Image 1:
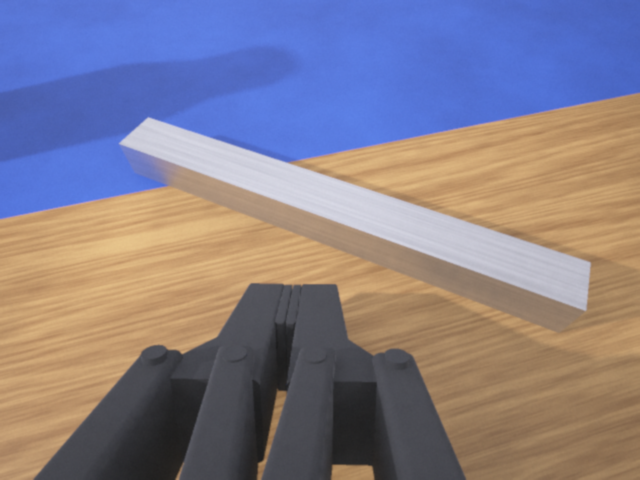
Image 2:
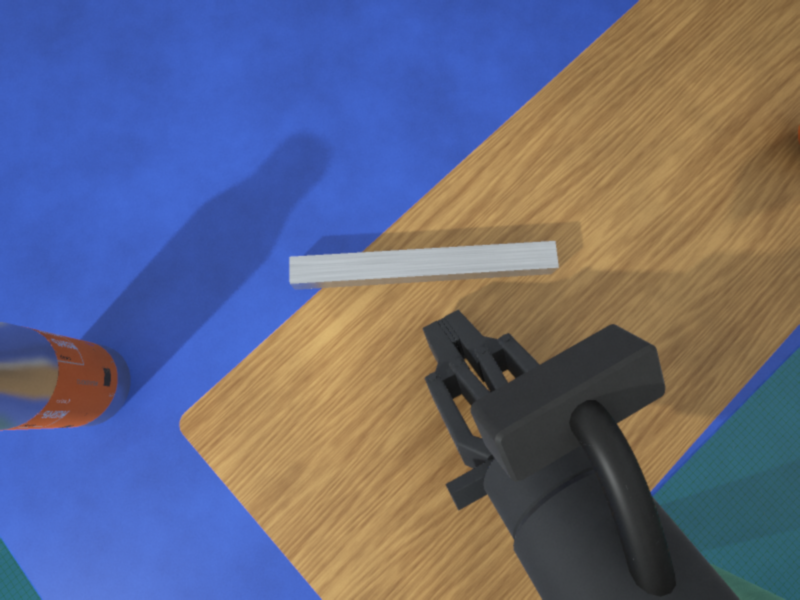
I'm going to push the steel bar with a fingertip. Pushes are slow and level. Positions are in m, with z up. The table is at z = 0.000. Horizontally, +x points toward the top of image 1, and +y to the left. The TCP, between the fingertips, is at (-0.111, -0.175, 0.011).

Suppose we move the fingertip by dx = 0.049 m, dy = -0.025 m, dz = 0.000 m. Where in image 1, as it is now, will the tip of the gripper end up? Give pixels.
(370, 187)

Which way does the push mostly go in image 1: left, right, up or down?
up

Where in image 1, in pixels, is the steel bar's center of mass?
(325, 210)

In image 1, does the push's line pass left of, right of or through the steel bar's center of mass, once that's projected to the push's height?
Right of it

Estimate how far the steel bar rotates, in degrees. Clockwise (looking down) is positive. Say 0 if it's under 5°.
-20

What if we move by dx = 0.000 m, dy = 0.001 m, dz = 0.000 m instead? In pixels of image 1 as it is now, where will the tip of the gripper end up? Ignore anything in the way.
(289, 315)
